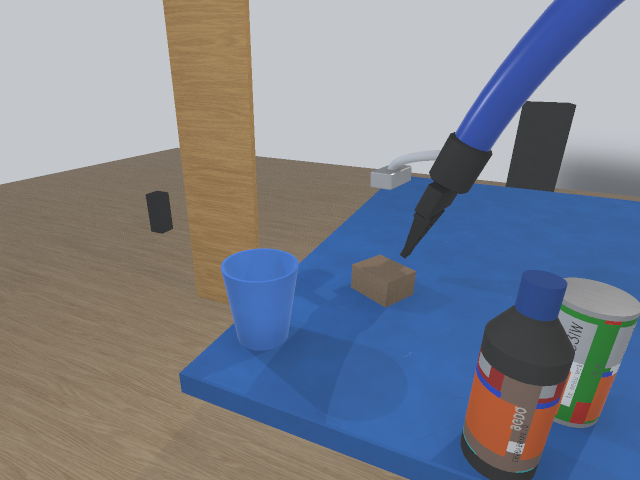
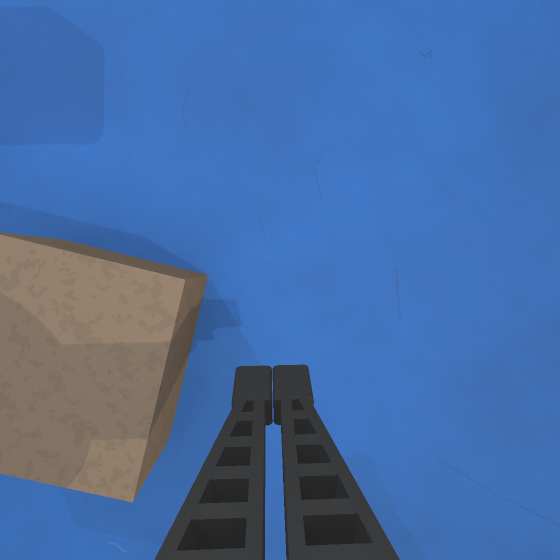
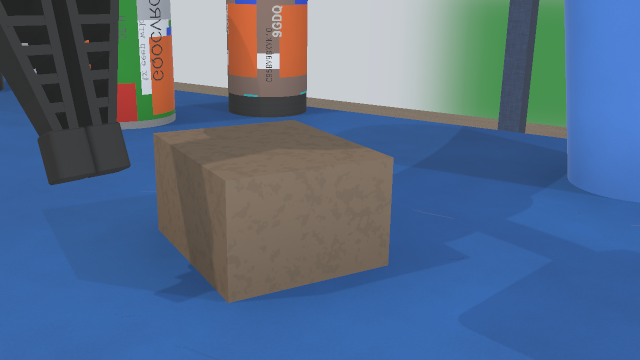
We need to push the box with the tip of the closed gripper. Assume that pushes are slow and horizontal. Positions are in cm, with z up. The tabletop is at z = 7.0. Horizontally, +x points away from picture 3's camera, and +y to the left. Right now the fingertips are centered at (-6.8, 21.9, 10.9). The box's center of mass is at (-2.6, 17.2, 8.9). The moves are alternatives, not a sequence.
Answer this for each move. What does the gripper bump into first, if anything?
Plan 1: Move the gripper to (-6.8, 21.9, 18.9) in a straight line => Nothing
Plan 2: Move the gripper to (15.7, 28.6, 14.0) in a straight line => The can
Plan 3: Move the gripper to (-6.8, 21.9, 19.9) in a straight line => Nothing
